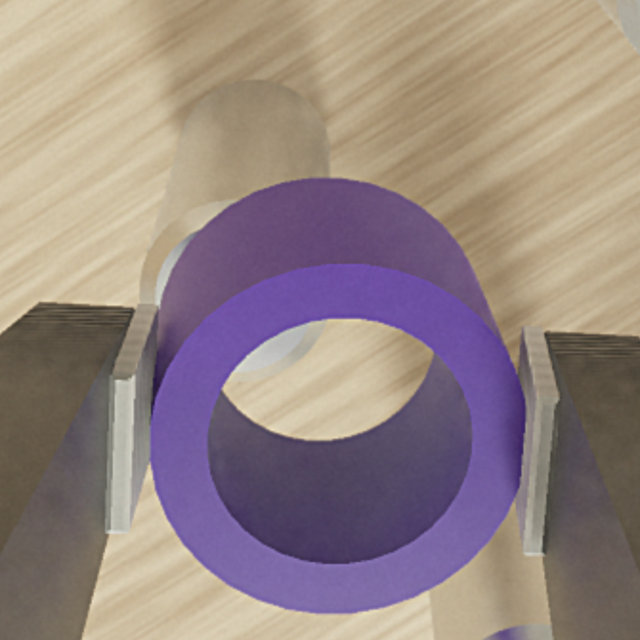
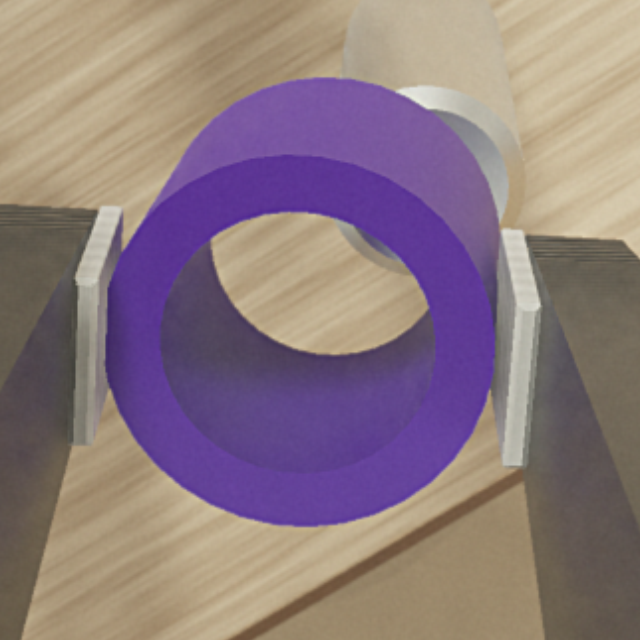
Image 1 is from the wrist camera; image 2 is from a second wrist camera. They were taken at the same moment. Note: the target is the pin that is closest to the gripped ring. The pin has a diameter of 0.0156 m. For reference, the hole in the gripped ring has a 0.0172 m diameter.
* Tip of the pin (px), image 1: (235, 297)
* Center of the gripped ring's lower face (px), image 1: (322, 333)
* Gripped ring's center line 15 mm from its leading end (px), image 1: (335, 408)
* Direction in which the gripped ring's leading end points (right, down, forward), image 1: [-0.12, -0.26, 0.96]
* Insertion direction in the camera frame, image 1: [-0.06, -0.25, 0.97]
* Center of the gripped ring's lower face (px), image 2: (330, 241)
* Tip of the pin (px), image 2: (425, 188)
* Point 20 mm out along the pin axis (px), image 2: (427, 275)
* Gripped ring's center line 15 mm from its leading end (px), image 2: (307, 312)
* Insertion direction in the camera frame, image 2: [0.00, -0.24, 0.97]
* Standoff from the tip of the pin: 11.0 mm
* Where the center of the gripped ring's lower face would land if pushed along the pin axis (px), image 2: (335, 196)
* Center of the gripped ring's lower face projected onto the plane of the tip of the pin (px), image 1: (322, 288)
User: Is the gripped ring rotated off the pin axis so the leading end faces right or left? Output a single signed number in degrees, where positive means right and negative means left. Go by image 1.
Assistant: -3.4
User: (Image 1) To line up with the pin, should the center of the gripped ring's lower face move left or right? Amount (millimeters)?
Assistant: 6.8 mm left
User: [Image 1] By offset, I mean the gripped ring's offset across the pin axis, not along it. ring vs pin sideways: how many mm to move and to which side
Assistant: 6.8 mm, left
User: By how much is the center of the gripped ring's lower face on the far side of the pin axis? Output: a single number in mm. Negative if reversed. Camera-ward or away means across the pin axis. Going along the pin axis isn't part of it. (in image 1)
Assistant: -1.2
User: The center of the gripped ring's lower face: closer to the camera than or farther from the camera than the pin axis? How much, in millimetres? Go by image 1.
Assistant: 1.2 mm closer
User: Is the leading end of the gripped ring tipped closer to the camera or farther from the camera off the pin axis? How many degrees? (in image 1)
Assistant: 0.5° closer
